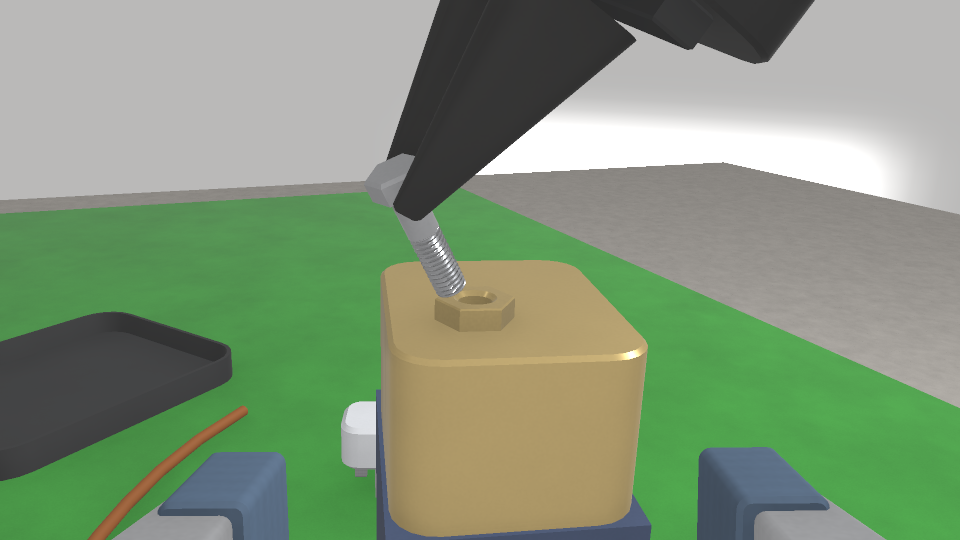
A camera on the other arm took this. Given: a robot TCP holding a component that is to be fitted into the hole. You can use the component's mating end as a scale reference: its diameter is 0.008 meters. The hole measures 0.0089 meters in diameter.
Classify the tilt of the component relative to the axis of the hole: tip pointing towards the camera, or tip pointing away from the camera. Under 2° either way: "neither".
Away
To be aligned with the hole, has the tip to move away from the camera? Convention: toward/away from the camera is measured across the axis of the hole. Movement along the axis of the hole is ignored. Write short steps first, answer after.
Tip at [451, 287], hole at [475, 297]
Gap along the axis ≈ 5.2 mm
Pushed straight in, it lands at [451, 307]
Its miss has a component of 11.2 px towards the camera
Scale that way ≈ 1.34 px/mm
Offset = 11.2 / 1.34 = 8.4 mm
Final answer: Yes
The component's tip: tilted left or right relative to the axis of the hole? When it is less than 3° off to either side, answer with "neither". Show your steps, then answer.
Tip at [451, 287]
30 mm back along its center line: [400, 186]
If it were straight, that would be at [454, 165]
The difference has a component of 51.4 px left
At about 4.4 px/mm, that's 51.4 / 4.4 = 11.7 mm
Its upper end leans asin(11.7 / 30) = 23° that way, so its tip points right
Final answer: Right
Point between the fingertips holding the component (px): [397, 201]
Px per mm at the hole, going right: 3.9
